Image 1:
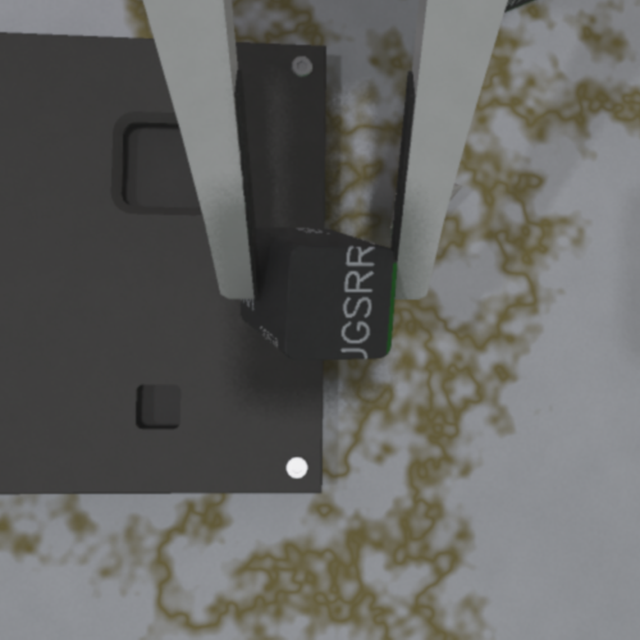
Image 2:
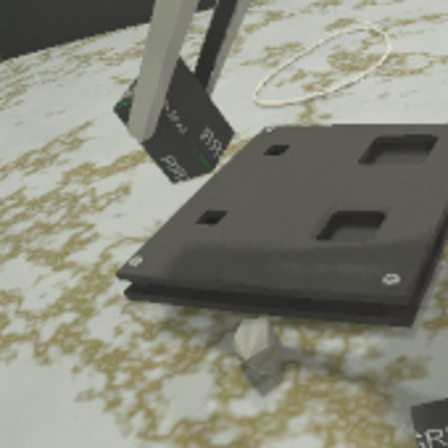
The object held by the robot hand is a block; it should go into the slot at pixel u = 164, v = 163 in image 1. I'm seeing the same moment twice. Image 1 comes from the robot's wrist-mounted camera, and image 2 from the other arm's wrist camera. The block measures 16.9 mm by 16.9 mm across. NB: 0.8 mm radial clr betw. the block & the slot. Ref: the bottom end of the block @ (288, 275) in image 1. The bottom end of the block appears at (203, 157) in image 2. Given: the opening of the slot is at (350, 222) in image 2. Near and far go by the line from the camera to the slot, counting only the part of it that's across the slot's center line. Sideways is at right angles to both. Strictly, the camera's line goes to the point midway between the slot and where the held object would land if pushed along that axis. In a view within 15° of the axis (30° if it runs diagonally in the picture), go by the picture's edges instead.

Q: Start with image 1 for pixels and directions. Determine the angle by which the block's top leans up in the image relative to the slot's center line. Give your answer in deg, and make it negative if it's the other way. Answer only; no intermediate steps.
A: -15

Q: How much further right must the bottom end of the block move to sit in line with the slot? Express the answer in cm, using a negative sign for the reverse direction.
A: -2.57

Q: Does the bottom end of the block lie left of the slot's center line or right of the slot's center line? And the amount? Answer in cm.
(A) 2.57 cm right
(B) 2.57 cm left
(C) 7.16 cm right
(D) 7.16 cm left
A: A

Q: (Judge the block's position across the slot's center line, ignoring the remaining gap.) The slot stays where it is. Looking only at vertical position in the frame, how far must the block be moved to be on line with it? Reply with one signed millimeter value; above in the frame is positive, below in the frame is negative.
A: +28.0 mm

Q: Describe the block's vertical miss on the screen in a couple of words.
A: Too far down

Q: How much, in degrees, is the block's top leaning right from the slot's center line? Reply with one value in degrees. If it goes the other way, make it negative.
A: 15
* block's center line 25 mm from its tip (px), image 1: (337, 301)
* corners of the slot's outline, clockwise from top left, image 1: (122, 119), (209, 122), (207, 206), (119, 204)
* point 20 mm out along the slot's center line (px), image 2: (339, 164)
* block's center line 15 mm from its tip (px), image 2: (171, 116)
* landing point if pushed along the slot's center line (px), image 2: (235, 265)
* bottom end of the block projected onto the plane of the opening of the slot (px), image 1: (283, 293)
